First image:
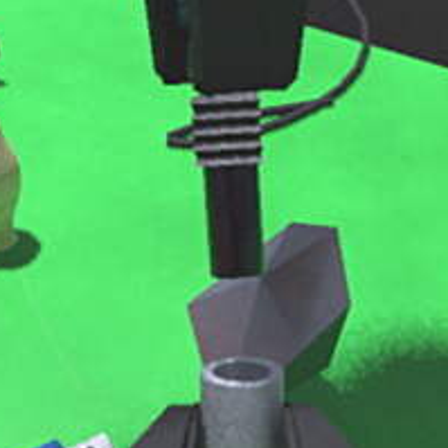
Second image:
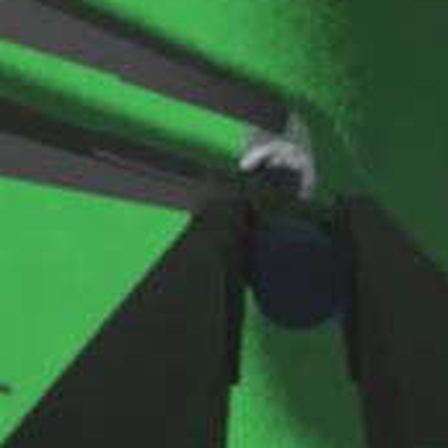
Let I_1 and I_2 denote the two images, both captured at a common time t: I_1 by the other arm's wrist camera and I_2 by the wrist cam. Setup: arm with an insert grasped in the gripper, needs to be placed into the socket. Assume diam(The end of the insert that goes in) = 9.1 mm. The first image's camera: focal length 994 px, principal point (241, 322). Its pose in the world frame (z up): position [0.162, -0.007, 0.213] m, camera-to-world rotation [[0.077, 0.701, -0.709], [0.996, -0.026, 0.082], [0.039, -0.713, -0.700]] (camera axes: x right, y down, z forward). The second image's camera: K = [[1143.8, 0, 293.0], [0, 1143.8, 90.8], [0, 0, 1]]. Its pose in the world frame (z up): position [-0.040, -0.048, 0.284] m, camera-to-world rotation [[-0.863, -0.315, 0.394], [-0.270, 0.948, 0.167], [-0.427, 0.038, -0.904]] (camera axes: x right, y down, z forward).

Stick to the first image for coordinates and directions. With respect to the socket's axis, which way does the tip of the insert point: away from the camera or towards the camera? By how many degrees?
9° towards
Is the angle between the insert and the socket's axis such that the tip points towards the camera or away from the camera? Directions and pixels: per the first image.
towards
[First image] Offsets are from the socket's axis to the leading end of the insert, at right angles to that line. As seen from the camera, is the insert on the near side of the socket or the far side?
near
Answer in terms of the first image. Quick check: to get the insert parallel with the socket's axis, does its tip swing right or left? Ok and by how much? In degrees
4° left
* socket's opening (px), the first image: (241, 371)
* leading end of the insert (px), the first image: (237, 275)
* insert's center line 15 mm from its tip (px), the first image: (231, 183)
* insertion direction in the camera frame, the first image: [0.00, 0.95, 0.30]
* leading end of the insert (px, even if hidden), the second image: (251, 191)
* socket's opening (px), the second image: (277, 178)
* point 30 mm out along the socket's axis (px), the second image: (276, 223)
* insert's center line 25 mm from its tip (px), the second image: (273, 232)
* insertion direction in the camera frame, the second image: [-0.01, -0.18, 0.98]
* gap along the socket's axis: 18.6 mm
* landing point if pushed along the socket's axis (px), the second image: (253, 166)
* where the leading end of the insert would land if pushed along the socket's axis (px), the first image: (237, 381)
